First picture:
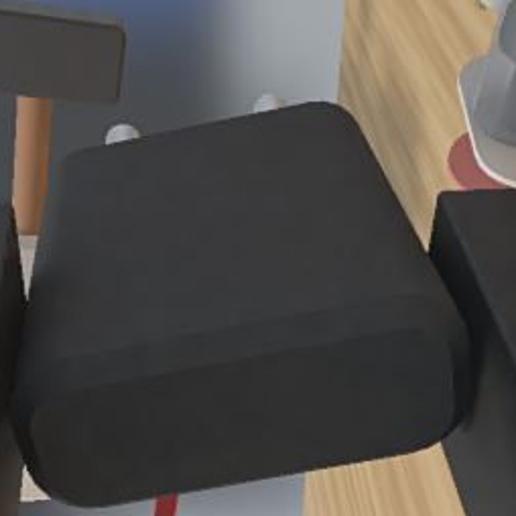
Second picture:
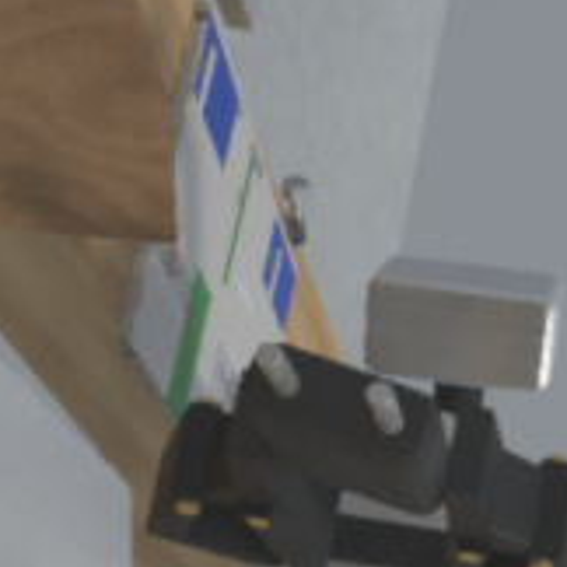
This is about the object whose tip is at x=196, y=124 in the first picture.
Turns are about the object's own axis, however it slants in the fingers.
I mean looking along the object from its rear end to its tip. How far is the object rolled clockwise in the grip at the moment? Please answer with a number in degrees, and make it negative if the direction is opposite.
-10.3
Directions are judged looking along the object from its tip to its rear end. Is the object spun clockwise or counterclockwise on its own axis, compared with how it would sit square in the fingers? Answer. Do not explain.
clockwise
